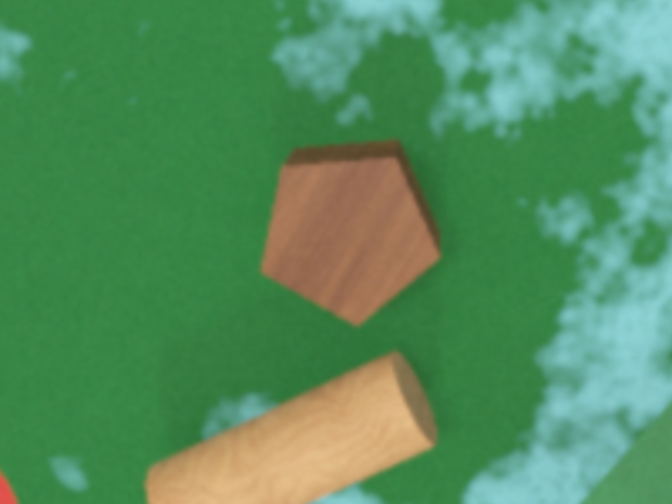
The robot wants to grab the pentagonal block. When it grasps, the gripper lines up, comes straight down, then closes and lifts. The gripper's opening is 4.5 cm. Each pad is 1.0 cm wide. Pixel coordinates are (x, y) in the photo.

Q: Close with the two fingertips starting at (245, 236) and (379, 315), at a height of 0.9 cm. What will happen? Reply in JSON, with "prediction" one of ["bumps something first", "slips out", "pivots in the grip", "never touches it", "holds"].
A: {"prediction": "holds"}
